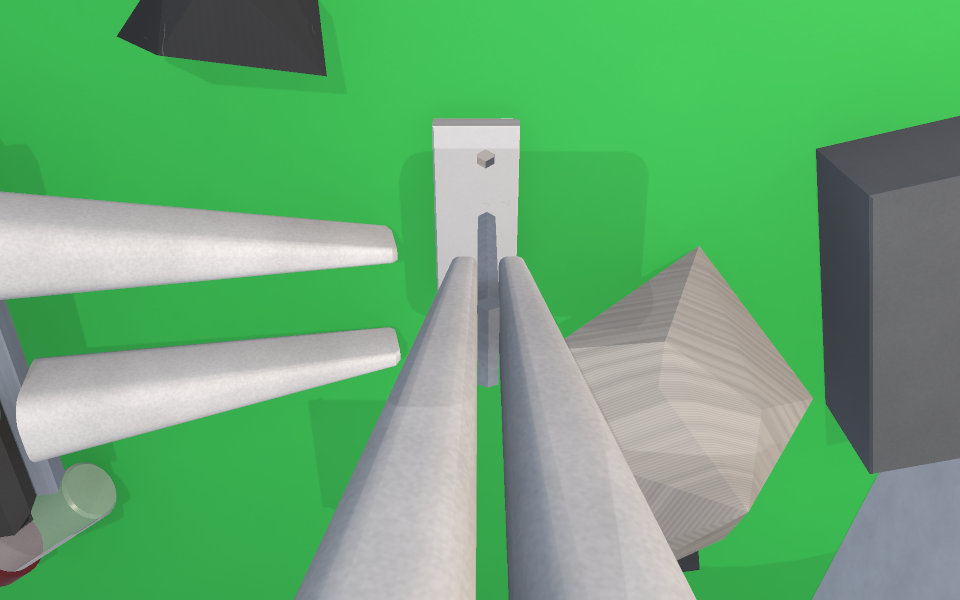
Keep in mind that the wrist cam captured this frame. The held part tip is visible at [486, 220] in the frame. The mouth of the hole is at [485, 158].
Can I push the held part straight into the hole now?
Yes. It's lined up and straight, so slide it straight in.
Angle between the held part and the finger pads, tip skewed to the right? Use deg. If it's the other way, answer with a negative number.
0
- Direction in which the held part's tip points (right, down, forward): [0.00, -0.50, 0.87]
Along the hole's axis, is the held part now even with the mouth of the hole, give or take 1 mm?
No
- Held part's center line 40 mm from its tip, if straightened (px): [488, 316]
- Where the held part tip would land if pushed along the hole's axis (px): [485, 158]
